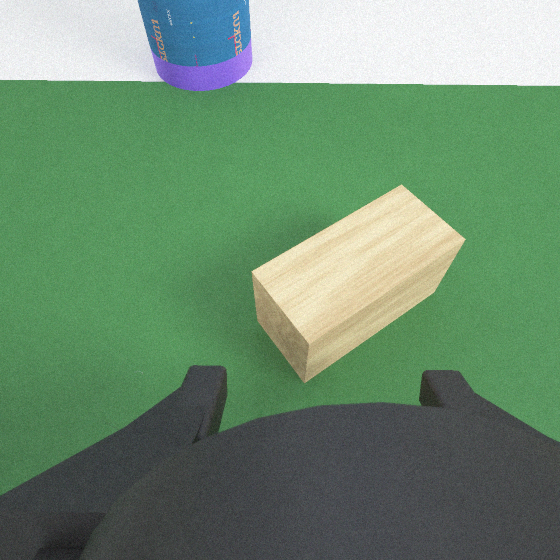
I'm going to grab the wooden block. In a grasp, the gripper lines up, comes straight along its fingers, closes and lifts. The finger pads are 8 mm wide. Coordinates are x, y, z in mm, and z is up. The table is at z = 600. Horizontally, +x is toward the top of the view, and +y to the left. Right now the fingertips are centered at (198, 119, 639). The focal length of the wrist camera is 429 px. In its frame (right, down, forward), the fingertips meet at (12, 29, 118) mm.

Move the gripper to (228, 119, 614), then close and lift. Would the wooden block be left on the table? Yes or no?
Yes
